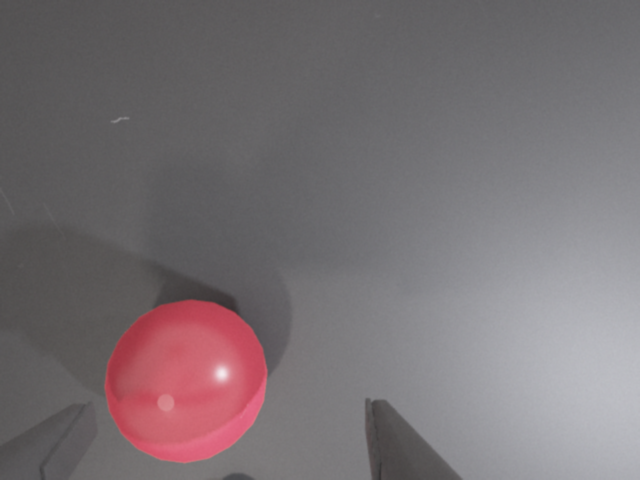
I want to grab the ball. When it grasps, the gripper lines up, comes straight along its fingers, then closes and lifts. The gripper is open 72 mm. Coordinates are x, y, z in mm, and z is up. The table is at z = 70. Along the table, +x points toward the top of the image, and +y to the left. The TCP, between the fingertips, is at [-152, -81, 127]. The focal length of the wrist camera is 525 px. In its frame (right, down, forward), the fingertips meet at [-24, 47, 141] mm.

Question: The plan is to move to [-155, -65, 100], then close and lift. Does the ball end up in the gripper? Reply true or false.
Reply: true

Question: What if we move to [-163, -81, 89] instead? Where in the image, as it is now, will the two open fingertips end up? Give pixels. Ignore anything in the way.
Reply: [144, 413] and [355, 410]

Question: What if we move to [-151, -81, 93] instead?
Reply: [139, 381] and [356, 378]

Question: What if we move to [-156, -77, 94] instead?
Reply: [127, 395] and [345, 392]
